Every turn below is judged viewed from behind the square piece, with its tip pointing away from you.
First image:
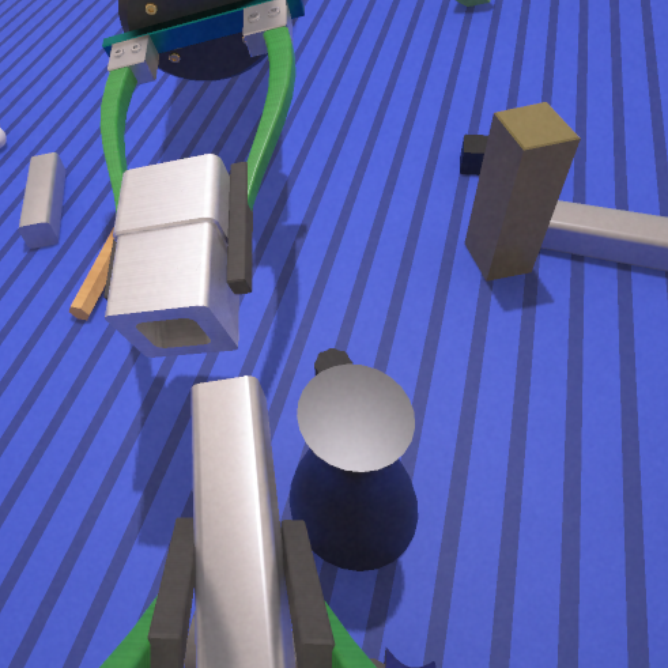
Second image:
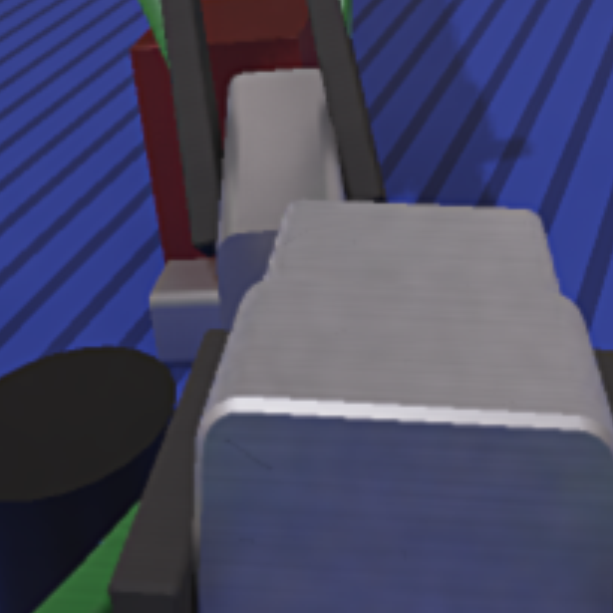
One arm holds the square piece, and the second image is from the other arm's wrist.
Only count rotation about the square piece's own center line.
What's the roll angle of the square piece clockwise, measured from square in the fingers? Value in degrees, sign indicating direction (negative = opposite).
-12
